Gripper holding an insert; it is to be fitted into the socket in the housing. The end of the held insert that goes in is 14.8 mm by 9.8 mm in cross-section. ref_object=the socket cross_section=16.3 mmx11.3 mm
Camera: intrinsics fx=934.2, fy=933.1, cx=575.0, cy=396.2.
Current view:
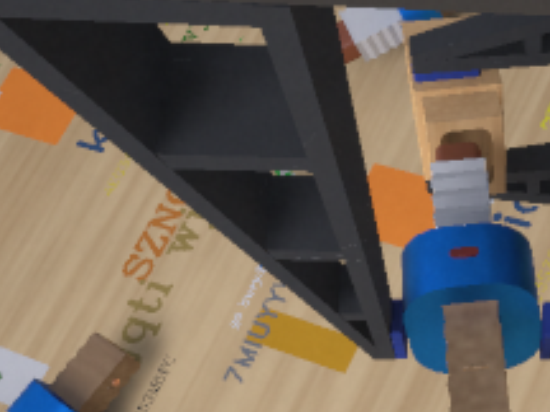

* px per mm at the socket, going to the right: 4.5
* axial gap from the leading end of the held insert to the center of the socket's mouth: 3 mm
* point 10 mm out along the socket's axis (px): (474, 189)
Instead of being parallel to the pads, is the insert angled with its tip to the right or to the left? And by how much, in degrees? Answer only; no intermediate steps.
4 degrees left
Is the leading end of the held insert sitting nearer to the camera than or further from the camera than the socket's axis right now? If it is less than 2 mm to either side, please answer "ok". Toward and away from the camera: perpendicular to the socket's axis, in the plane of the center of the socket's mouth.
ok
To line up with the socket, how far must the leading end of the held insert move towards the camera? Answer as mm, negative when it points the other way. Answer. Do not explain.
-1
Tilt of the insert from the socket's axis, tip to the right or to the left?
right
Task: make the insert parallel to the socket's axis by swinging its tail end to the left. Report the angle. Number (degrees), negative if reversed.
-5
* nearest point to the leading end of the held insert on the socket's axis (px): (469, 167)
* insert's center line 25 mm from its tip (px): (467, 253)
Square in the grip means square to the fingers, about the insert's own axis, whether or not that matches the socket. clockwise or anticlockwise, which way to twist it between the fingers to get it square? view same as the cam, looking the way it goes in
clockwise
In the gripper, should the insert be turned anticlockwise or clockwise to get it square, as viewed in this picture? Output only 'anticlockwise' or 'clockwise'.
clockwise
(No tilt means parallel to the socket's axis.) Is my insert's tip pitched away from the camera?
No.
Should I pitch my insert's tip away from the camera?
Yes.
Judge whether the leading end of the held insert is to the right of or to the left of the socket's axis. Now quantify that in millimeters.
2 mm left
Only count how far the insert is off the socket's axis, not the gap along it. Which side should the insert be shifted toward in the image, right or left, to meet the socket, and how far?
Right, 2 mm
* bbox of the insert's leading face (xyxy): [435, 140, 483, 190]
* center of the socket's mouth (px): (467, 160)
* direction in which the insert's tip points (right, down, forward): [-0.13, -0.85, 0.51]
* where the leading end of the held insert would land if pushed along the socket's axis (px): (458, 158)
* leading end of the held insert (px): (460, 166)
